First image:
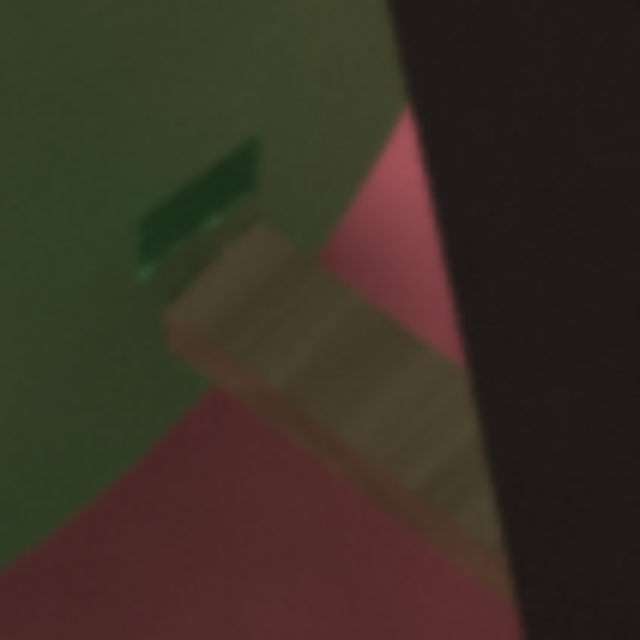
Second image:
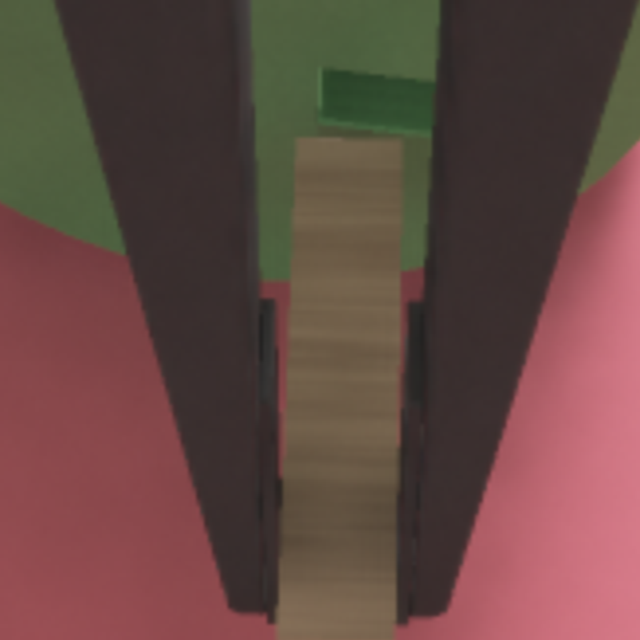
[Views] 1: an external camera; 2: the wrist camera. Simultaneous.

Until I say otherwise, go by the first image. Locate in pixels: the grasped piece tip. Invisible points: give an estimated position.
(206, 278)
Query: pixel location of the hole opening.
(200, 205)
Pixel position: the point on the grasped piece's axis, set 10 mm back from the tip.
(346, 382)
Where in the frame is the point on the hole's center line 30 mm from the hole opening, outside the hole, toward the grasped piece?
(605, 540)
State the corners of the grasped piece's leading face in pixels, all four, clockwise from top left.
(165, 302), (248, 225), (246, 254), (164, 331)
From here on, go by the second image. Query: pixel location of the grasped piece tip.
(349, 152)
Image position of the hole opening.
(381, 103)
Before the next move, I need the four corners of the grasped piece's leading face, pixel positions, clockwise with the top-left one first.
(302, 137), (396, 139), (395, 166), (303, 164)
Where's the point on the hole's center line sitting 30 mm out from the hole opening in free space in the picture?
(331, 442)
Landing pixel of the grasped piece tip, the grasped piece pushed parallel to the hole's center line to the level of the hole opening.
(353, 126)
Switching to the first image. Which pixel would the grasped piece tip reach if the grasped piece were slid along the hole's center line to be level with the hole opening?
(174, 251)
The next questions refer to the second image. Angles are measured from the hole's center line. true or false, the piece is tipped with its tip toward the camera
true
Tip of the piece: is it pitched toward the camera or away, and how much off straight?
Toward, 3°
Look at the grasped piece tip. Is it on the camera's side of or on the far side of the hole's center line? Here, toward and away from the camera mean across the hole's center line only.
Far side
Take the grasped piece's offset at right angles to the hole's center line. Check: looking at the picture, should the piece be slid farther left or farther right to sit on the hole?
Farther right
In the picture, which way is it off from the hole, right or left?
left
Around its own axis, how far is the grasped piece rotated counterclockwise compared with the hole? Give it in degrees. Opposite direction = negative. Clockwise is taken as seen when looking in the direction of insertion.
2
